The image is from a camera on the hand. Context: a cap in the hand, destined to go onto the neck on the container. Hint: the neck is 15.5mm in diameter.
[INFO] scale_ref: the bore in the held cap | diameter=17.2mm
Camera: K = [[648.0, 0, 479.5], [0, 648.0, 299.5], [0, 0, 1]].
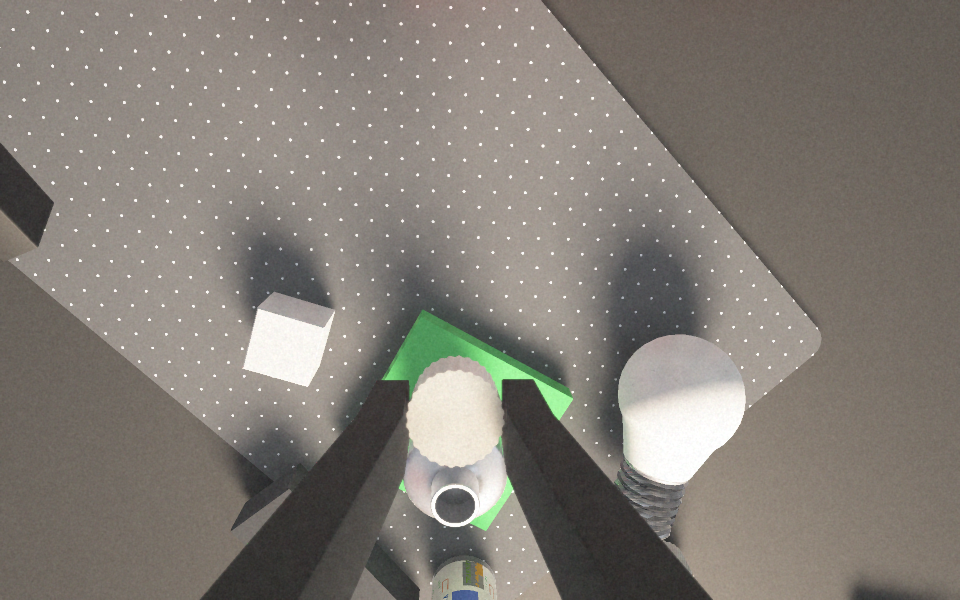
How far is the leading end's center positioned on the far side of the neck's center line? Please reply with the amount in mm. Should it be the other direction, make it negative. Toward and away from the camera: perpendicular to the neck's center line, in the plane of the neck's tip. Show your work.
Leading end at (455, 397), neck at (455, 505)
Gap along the axis ≈ 13.0 mm
Pushed straight on, it lands at (455, 379)
Its miss has a component of 126.5 px nearer to the camera
Scale that way ≈ 2.98 px/mm
Offset = 126.5 / 2.98 = 42.4 mm
Final answer: -42.4

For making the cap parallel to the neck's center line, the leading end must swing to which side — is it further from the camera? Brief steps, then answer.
If it were straight, the cap would be seen about 24° from end-on
It's seen about 11° from end-on
Its tail end leans 24 - 11 = 13° nearer to the camera, so its leading end points further from the camera
Final answer: no
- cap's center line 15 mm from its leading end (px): (455, 408)
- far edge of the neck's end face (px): (455, 527)
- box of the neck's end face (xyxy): [430, 484, 479, 527]
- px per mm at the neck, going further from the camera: 2.8
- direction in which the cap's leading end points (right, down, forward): [-0.04, -0.04, 1.00]
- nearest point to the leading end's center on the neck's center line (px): (455, 531)
